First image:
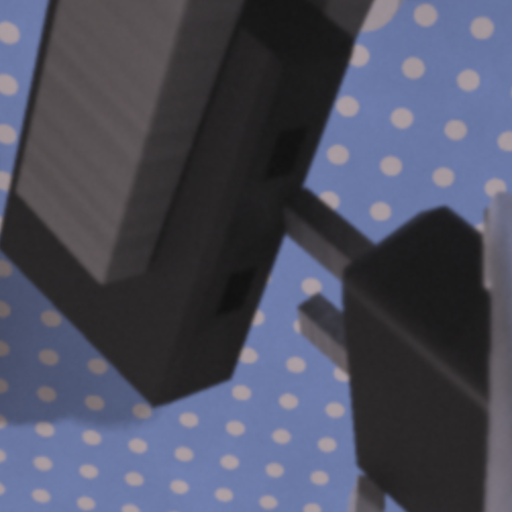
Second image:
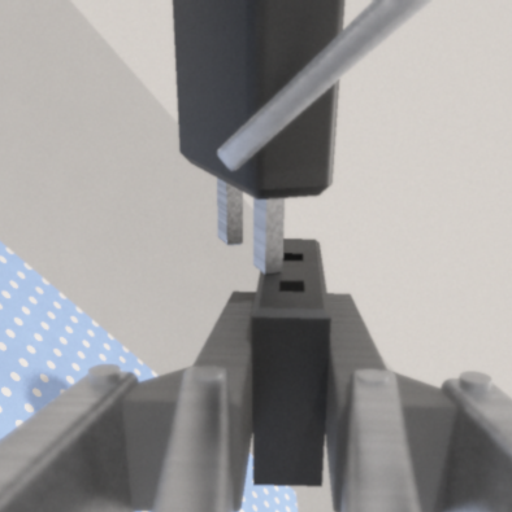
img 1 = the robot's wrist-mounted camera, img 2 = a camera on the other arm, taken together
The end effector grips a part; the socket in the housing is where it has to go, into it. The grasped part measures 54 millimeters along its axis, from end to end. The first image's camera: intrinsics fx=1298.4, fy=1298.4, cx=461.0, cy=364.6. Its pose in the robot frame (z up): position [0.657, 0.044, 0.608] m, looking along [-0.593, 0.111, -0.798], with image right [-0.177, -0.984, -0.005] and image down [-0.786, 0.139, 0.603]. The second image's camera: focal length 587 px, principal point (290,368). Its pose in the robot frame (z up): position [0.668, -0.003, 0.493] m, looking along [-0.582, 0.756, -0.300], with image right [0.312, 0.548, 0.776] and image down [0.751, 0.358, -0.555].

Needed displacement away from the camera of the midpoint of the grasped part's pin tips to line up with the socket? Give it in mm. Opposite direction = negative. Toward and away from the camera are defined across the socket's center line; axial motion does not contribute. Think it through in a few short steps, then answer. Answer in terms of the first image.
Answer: The first image: leading end at (301,262), socket at (259,225)
The second image: leading end at (247,255), socket at (292,270)
Let g be the gap along the axis, d the offset away from the first image's camera, and s the offset downward in the first image
s ≈ 0.0 mm
In the first image it looks 7.4 mm out along the axis: 0.86 g + 0.5 d = 7.4
In the second image it looks -10.2 mm across the axis (right is positive): -0.77 d + 0.64 s = -10.2
Solving: g = 0.9 mm, d = 13.2 mm
Final answer: -13.2
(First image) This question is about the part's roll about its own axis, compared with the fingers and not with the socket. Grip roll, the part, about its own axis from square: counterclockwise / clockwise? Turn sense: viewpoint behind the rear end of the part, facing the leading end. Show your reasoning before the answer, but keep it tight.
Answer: Across its leading end, its midline runs from (289,270) to (312,254)
Square in the fingers, that would run from (290,265) to (311,259)
So it's rolled about 27° counterclockwise
Final answer: counterclockwise
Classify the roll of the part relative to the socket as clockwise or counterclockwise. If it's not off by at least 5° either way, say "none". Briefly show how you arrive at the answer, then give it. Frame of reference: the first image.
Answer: Across its leading end, its midline runs from (289,270) to (312,254)
Matched to the socket, that would run from (290,265) to (311,259)
So it's rolled about 27° counterclockwise
Final answer: counterclockwise
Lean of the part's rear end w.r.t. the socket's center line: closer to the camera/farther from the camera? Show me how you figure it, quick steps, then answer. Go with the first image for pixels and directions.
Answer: If it were straight, the part would be seen about 62° from end-on
It's seen about 59° from end-on
Its rear end leans 62 - 59 = 3° closer to the camera, so its leading end points farther from the camera
Final answer: closer
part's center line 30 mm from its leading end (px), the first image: (457,398)
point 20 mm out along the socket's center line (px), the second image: (294,173)
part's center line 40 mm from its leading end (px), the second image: (248,55)
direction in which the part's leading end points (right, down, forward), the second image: [-0.04, 0.88, 0.47]
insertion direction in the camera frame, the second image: [-0.02, 0.90, 0.43]
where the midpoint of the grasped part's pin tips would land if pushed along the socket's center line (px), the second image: (247,259)
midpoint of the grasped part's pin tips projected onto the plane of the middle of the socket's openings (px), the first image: (296,259)
